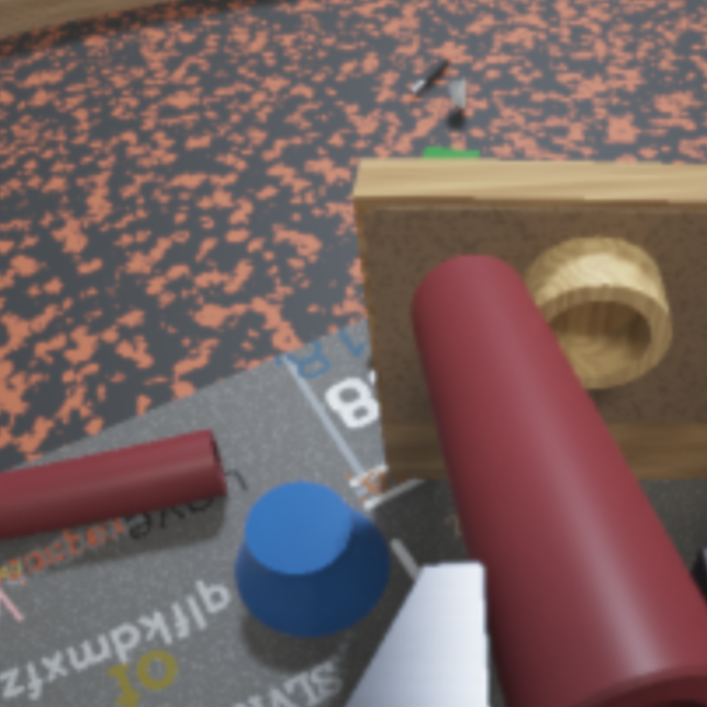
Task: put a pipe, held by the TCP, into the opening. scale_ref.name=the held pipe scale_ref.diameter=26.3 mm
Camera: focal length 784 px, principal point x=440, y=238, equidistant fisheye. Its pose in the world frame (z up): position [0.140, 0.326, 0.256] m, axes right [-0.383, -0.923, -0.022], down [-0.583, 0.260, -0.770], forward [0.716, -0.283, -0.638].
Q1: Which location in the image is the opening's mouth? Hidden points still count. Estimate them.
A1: x=596, y=340
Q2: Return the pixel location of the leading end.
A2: x=470, y=310
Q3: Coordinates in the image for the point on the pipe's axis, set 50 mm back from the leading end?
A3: x=523, y=444
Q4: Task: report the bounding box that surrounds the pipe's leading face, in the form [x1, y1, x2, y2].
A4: [410, 254, 528, 363]
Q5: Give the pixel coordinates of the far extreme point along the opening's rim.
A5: x=595, y=376
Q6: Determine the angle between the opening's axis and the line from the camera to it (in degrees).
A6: 48°
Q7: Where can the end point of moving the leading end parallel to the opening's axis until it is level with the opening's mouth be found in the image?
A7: x=472, y=243
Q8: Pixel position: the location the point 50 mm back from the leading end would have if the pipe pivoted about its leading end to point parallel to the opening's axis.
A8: x=463, y=511
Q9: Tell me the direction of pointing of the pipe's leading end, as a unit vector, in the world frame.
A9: [0.92, -0.23, -0.31]
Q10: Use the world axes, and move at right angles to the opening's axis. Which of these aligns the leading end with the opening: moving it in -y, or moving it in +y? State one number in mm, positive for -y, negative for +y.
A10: 30.4
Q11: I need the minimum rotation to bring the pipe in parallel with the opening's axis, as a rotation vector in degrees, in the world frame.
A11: [-8, -17, -11]
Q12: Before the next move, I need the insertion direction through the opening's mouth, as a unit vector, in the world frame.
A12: [0.90, -0.43, 0.00]
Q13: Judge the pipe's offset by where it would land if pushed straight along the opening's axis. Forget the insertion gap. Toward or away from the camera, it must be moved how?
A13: Away from the camera
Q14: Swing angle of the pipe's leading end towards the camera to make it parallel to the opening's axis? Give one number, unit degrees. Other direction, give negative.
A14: 17
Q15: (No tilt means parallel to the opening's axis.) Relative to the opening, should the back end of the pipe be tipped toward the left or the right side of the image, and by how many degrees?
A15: Toward the left side, 13 degrees
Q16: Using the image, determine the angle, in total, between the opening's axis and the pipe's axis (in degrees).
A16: 22°
